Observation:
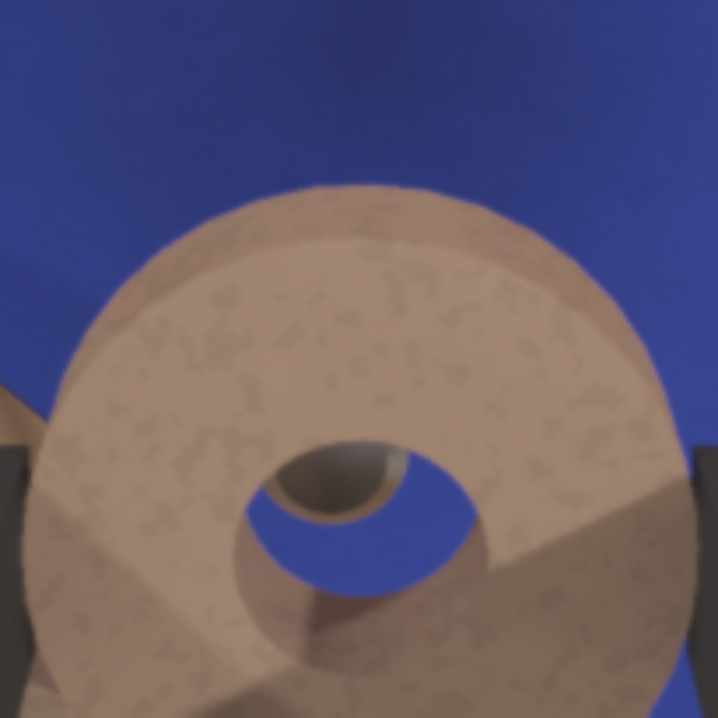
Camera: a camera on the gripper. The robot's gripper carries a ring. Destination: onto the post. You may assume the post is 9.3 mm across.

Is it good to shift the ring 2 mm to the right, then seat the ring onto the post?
No. That move goes the wrong way. Move the ring 2 mm to the left. Then push it straight on.
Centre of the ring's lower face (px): [361, 485]
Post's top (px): [330, 461]
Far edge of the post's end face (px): [328, 514]
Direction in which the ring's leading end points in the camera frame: [0.00, -0.20, 0.98]
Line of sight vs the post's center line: 25°
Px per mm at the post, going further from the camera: 15.7
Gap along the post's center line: 5 mm
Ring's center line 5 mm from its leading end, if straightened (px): [360, 526]
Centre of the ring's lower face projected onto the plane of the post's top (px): [362, 445]
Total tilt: 0°
